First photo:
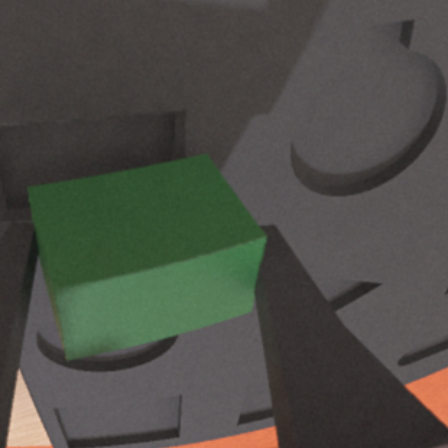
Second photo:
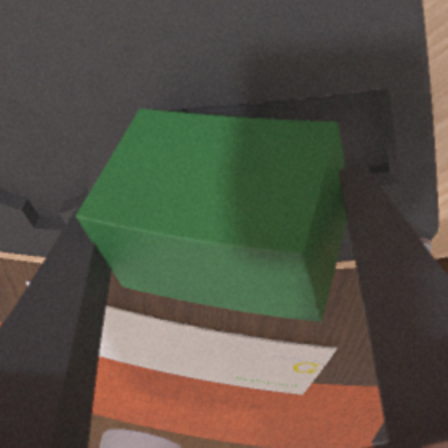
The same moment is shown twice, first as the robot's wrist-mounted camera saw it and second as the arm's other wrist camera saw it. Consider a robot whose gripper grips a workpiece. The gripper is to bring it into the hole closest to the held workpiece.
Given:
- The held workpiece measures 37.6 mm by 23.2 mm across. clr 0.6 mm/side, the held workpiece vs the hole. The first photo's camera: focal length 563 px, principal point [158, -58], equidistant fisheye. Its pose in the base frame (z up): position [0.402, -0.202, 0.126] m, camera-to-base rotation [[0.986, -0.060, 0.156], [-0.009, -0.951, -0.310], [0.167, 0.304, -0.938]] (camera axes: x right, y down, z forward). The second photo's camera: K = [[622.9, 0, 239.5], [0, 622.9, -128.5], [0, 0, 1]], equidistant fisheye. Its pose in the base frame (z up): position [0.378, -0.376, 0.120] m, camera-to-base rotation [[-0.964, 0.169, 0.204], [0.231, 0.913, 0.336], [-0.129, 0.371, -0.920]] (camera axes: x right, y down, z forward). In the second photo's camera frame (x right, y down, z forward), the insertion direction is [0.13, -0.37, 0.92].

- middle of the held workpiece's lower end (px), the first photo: [121, 211]
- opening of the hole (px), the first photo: [87, 170]
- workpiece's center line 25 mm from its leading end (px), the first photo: [161, 298]
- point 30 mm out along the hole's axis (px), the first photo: [99, 278]
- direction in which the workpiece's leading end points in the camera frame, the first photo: [-0.33, -0.27, 0.90]
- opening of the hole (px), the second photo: [288, 151]
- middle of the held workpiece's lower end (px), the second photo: [246, 158]
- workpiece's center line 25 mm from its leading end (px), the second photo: [202, 267]
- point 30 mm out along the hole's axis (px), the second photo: [274, 275]
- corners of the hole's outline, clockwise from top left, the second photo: [179, 115], [378, 96], [390, 178], [211, 192]
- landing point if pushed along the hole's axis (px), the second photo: [250, 131]
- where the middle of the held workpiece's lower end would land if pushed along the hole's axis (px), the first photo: [117, 189]
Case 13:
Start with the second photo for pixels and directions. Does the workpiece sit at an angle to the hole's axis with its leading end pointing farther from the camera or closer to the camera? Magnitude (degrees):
closer, 4 deg
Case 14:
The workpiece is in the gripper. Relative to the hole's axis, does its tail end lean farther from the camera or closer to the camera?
farther
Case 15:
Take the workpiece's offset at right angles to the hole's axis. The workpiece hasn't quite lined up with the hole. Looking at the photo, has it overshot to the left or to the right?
It has overshot to the left.
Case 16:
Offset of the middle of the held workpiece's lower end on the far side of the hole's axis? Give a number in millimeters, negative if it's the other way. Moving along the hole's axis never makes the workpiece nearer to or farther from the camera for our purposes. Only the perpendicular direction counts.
-4
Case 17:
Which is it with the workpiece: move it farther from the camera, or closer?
Move it farther from the camera, 4 mm.
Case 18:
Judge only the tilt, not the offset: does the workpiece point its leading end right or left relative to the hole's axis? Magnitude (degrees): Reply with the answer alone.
right, 9 deg
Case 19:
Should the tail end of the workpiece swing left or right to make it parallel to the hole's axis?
right
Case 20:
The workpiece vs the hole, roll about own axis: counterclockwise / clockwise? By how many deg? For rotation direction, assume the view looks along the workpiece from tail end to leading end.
clockwise, 2 deg
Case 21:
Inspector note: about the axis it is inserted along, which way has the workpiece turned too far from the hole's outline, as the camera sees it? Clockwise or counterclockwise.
clockwise
